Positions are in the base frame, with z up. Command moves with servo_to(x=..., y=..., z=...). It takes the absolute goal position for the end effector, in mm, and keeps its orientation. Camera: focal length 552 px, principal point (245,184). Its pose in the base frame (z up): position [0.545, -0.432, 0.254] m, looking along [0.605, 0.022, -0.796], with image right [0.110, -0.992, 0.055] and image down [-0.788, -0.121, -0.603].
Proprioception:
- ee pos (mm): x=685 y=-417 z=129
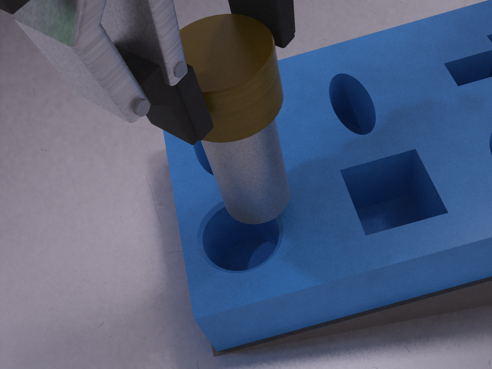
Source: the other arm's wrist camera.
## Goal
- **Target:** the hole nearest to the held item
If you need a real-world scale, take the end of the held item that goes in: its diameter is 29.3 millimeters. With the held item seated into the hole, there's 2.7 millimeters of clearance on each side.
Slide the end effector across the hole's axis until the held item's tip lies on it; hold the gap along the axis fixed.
servo_to(x=671, y=-410, z=126)

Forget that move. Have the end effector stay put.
servo_to(x=685, y=-417, z=129)
